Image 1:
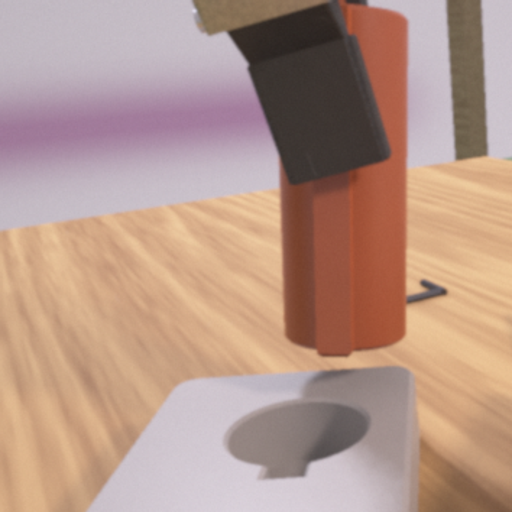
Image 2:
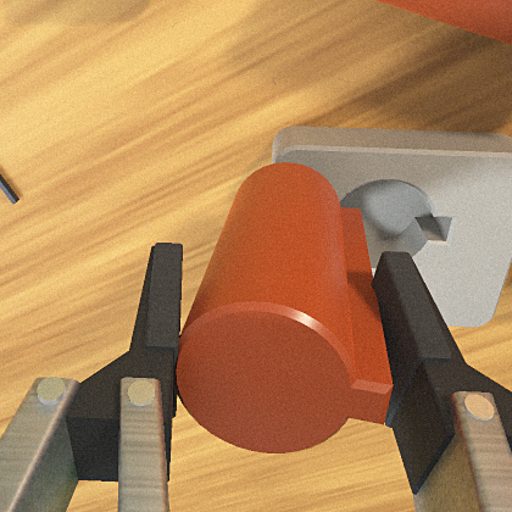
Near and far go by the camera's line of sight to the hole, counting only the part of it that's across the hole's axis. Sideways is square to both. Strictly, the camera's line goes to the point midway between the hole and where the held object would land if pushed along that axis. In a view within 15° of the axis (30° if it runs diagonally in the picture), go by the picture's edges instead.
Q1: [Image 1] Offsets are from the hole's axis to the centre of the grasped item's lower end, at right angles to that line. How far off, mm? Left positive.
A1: -15.6 mm
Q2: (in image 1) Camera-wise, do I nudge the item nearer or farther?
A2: nearer
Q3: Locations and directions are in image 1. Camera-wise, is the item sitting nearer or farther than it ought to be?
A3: farther
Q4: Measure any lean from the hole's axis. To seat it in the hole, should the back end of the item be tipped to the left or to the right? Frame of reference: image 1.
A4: left
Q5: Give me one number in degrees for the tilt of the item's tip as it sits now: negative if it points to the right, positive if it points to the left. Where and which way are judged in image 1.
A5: +6°
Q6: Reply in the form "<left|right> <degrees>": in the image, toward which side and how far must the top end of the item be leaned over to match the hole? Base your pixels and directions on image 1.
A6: left 6
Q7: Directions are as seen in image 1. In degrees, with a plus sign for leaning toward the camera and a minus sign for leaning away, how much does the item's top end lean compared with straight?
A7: -6°
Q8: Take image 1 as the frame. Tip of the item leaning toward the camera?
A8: Yes
